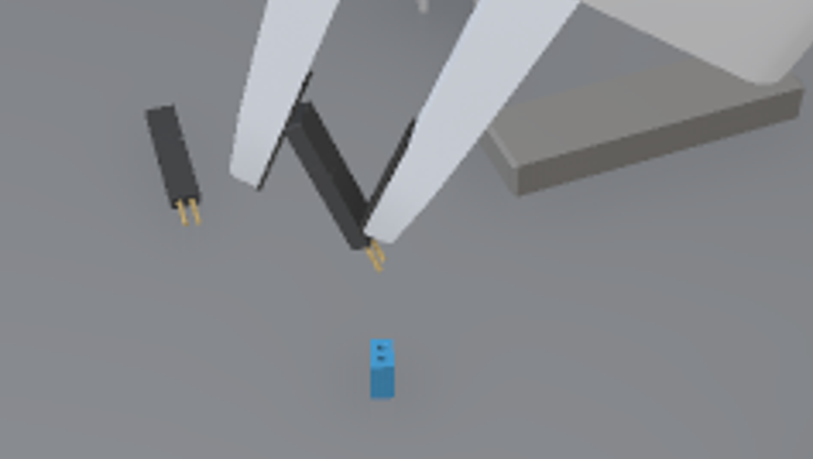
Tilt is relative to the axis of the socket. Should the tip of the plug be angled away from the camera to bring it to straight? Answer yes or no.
yes
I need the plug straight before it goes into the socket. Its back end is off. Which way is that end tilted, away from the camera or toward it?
Away from the camera.
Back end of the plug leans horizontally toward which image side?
Left
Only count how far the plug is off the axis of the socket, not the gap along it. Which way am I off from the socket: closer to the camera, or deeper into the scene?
Deeper into the scene.
